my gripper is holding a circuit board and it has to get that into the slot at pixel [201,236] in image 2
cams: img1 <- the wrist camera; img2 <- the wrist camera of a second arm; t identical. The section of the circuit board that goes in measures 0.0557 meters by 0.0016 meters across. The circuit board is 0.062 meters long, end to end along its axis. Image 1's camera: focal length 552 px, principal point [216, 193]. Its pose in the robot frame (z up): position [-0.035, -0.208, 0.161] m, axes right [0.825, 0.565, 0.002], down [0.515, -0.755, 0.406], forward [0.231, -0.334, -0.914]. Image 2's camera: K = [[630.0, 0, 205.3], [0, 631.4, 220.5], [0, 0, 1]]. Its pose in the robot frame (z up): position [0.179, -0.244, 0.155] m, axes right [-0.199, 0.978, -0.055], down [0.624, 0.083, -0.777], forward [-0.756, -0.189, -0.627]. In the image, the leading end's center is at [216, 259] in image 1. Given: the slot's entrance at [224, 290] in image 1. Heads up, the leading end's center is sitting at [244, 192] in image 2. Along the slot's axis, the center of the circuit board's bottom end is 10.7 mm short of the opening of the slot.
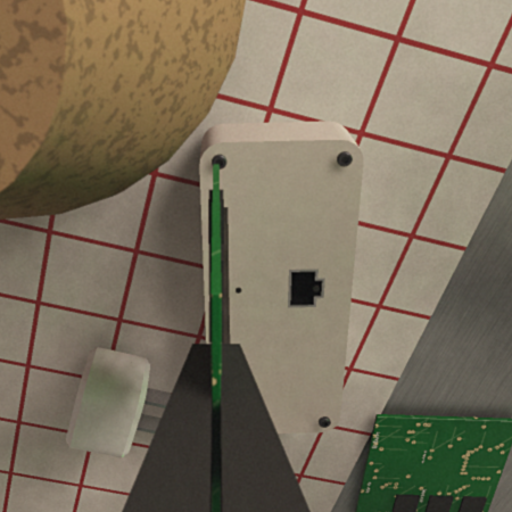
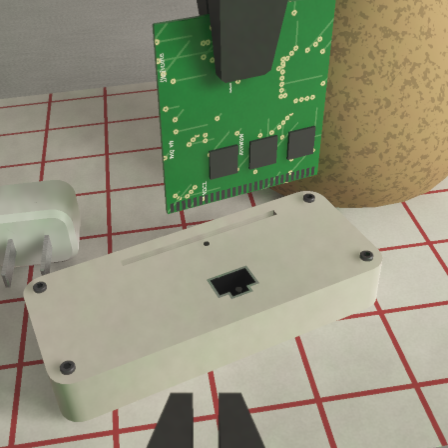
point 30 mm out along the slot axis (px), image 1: [226, 355]
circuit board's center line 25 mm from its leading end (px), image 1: [216, 309]
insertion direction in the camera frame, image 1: [0.00, -0.41, 0.91]
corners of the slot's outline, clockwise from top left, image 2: [120, 260], [273, 210], [277, 214], [122, 266]
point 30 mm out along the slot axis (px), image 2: [195, 162]
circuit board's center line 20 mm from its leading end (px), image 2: [245, 141]
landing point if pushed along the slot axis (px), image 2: [244, 217]
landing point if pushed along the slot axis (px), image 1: [216, 240]
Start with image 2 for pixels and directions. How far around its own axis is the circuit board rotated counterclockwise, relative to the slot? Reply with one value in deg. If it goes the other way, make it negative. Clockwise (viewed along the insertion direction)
-1
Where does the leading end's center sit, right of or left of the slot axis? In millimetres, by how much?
15.2 mm right
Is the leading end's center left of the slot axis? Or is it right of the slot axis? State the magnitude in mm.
15.2 mm right
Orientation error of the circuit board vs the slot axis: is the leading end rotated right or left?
left
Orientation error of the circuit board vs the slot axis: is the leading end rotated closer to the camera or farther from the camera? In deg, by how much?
1° closer
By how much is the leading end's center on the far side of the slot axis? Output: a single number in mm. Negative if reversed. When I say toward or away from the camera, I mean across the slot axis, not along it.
9.2
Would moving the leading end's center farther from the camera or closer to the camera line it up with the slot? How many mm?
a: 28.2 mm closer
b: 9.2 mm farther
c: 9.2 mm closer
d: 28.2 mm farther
c
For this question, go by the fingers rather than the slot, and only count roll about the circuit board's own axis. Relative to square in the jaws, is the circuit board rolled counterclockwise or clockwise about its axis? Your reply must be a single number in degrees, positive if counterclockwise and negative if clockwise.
0
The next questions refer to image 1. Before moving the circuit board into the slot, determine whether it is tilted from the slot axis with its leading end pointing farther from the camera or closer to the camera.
farther
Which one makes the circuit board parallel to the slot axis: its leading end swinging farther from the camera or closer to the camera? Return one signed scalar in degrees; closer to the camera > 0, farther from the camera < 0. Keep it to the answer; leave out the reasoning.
2
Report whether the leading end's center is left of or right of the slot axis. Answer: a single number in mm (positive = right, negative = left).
-2.4
